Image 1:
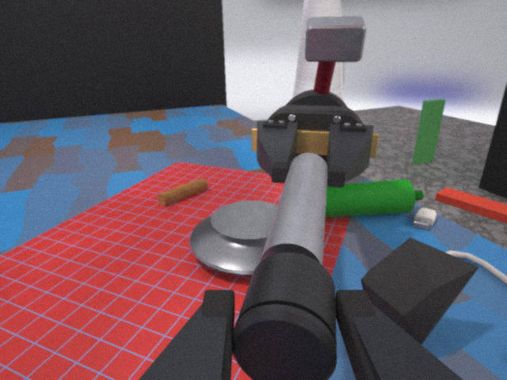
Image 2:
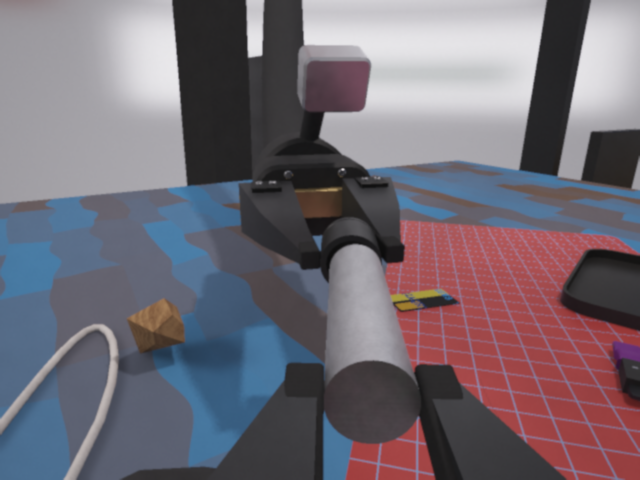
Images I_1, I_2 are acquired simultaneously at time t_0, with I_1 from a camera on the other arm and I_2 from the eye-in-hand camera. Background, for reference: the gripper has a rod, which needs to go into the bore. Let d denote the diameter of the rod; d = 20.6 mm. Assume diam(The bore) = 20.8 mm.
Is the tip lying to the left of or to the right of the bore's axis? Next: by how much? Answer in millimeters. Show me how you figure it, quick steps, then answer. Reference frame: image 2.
Tip at x=355, y=269, bore at x=350, y=264
Gap along the axis ≈ 8.0 mm
Pushed straight in, it lands at x=354, y=261
Its miss has a component of 3.8 px to the right
Scale that way ≈ 2.4 px/mm
Offset = 3.8 / 2.4 = 1.6 mm
So: right, 1.6 mm

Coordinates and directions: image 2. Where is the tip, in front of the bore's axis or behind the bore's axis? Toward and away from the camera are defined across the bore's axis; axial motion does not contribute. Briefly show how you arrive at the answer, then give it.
Image 2: tip at x=355, y=269, bore at x=350, y=264
Image 1: tip at x=290, y=269, bore at x=291, y=288
Let g be the gap along the axis, d the offset away from image 2's camera, and s the offset to the right in image 2
s ≈ 1.6 mm
In image 2 it looks 2.1 mm out along the axis: 0.4 g + 0.92 d - 0.01 s = 2.1
In image 1 it looks 5.9 mm out along the axis: 0.62 g - 0.78 d + 0.05 s = 5.9
Solving: g = 7.9 mm, d = -1.2 mm
So: in front

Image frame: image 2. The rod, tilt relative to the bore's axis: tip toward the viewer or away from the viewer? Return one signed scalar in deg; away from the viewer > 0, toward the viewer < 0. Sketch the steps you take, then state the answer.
If it were straight, the rod would be seen about 24° from end-on
It's seen about 20° from end-on
Its rear end leans 24 - 20 = 4° toward the viewer, so its tip points away from the viewer
So: 4
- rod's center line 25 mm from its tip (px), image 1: x=297, y=228
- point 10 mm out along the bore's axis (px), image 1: x=294, y=269
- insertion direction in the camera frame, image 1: [-0.21, 0.37, -0.91]
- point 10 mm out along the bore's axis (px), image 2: x=352, y=274
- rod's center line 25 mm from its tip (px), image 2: x=358, y=293
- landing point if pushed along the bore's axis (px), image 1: x=287, y=284
